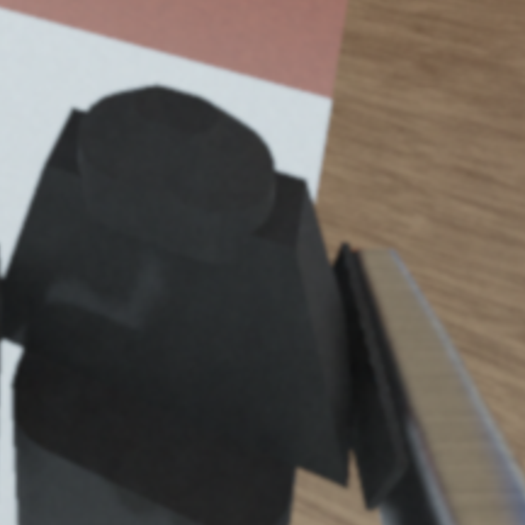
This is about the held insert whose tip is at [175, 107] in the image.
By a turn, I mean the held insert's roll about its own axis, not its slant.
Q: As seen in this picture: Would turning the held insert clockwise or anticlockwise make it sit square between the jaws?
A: Anticlockwise

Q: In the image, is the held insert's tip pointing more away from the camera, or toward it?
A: Toward

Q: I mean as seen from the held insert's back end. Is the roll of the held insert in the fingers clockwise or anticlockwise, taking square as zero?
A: Anticlockwise

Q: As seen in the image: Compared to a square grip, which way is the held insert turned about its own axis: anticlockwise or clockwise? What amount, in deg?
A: 23° clockwise
